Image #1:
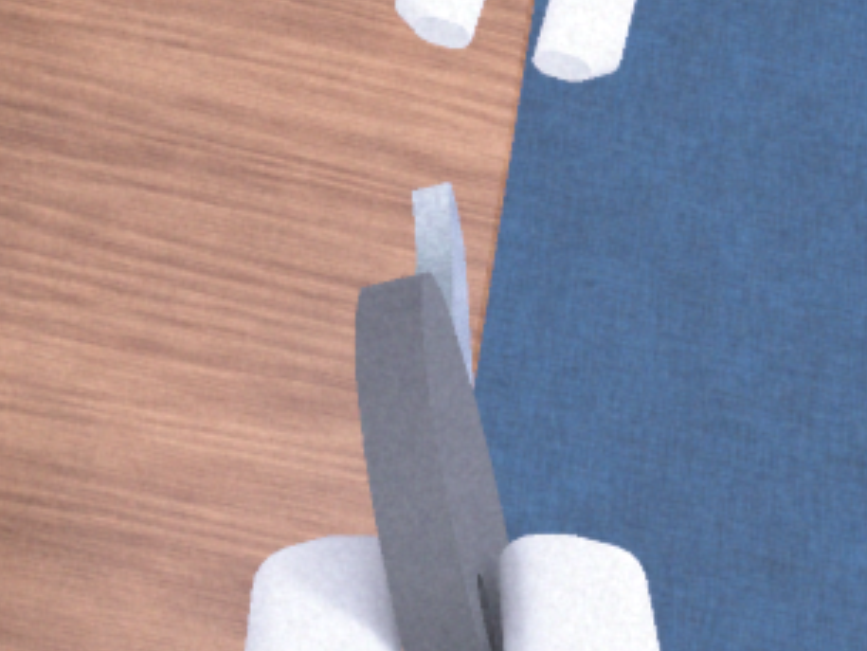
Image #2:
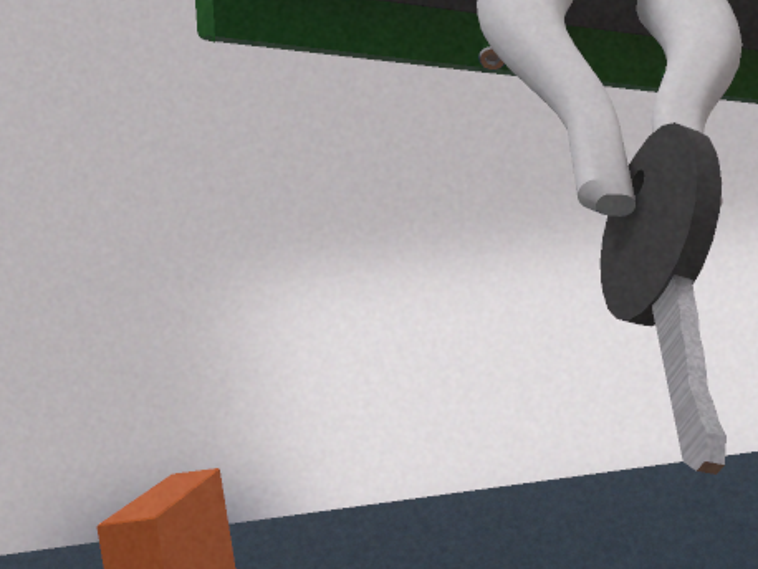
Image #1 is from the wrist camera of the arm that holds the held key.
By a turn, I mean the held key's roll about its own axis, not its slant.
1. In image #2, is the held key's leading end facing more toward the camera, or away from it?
Toward
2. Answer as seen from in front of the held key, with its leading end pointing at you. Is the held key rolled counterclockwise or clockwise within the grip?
Clockwise
